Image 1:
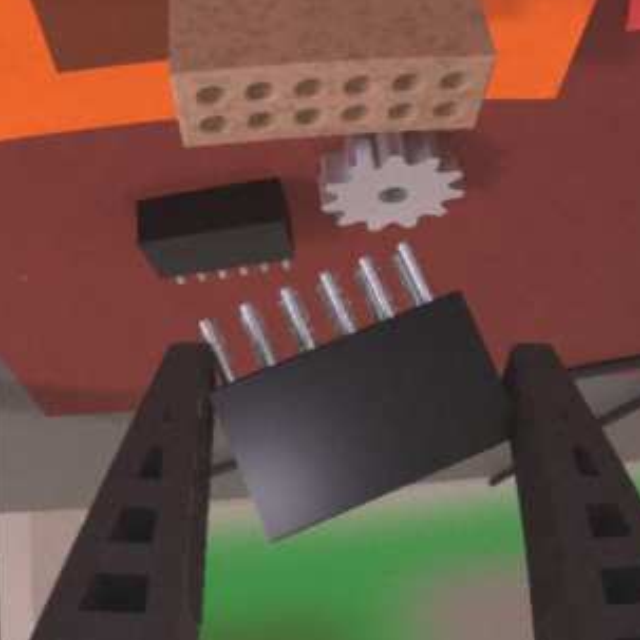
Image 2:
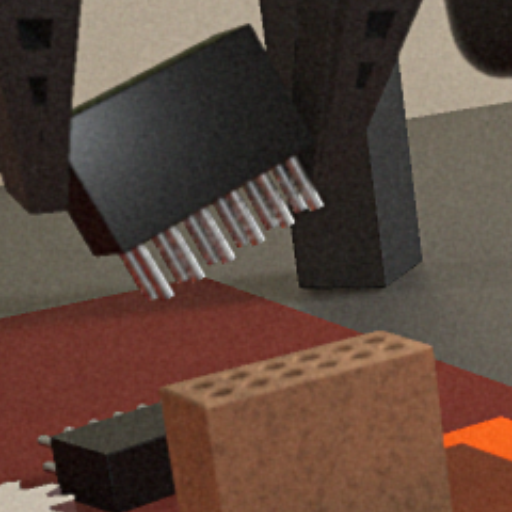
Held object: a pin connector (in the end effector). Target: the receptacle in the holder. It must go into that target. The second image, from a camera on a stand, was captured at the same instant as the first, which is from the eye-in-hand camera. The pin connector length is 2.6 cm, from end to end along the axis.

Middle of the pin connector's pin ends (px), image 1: (306, 286)
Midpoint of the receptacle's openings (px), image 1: (334, 102)
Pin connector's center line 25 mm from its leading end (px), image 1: (388, 477)
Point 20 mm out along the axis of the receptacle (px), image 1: (357, 270)
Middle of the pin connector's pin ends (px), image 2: (236, 252)
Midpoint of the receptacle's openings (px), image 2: (298, 365)
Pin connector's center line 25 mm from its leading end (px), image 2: (143, 88)
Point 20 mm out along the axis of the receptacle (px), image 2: (277, 215)
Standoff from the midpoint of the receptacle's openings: 12 mm
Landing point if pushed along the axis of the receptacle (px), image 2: (248, 332)
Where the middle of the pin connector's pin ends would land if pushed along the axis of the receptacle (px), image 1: (297, 205)
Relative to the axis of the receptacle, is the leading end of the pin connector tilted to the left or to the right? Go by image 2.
Right
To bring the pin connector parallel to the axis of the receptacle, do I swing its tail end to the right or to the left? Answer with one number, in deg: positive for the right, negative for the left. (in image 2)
20.6
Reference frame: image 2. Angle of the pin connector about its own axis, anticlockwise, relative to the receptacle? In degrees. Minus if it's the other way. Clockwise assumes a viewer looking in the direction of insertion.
0.0
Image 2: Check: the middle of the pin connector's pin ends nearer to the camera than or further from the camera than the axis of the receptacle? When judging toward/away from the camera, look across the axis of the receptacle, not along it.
Further
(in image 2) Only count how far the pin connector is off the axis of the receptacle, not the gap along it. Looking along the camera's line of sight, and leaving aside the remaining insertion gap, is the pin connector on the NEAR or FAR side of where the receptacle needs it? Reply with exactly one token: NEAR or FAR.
FAR
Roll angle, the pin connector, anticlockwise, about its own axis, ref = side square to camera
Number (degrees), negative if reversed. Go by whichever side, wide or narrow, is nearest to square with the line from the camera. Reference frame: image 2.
22.0
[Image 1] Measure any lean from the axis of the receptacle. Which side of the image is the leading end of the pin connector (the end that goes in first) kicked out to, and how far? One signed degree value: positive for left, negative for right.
16.6°
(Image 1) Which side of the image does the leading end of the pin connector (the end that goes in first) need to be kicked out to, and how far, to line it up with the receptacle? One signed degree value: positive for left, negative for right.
-16.6°
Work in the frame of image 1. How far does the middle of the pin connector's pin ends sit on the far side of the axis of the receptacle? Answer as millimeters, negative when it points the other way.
21
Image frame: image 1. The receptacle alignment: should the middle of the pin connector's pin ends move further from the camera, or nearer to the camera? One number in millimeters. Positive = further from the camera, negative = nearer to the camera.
-21
